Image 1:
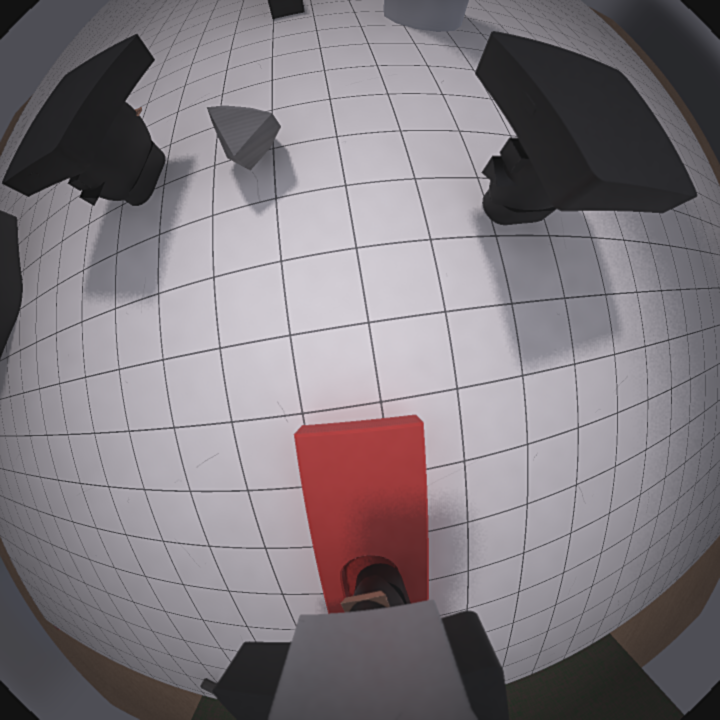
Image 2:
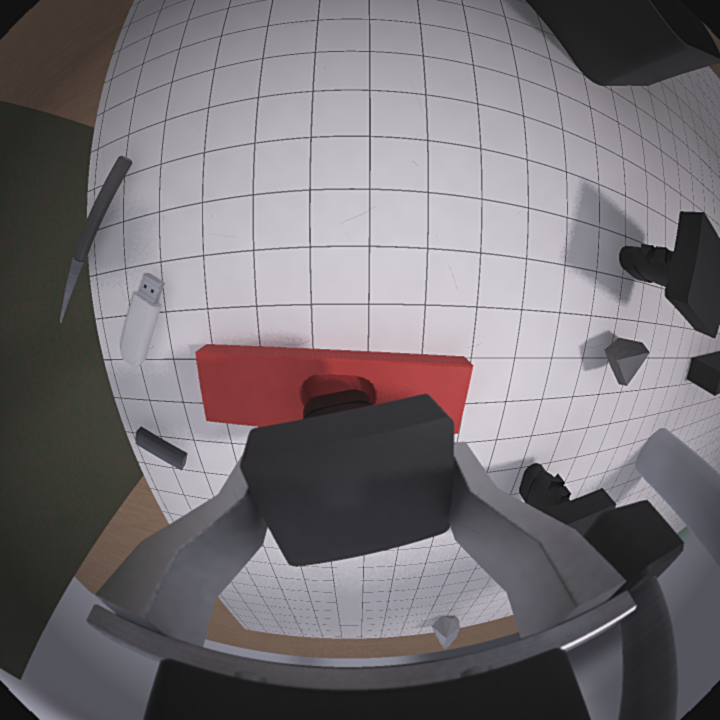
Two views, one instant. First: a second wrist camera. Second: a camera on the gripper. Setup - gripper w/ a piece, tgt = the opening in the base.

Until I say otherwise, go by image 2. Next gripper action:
Swing the piece's tail end 8° left and 3° away from the camera, pivoting on its tip. Twist it 11° clockwise, as seen from its tail end. Move the piece 4.7 mm toward the camera. Then guide it straight in.

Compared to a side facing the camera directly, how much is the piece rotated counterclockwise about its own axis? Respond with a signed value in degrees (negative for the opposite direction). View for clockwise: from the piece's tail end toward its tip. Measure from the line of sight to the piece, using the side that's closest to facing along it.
-1

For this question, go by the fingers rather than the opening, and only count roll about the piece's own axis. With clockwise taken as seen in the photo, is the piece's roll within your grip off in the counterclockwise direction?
Yes
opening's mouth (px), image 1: (371, 591)
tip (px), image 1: (385, 595)
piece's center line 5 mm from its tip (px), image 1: (385, 603)
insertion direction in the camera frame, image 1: [0.00, 0.00, 1.00]
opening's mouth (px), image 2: (337, 395)
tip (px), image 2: (336, 407)
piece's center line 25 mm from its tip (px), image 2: (343, 436)
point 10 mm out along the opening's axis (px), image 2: (336, 406)
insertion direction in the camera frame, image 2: [-0.02, -0.35, 0.94]
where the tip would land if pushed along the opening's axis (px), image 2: (336, 404)
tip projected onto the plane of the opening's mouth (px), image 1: (384, 590)

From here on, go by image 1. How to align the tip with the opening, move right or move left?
left
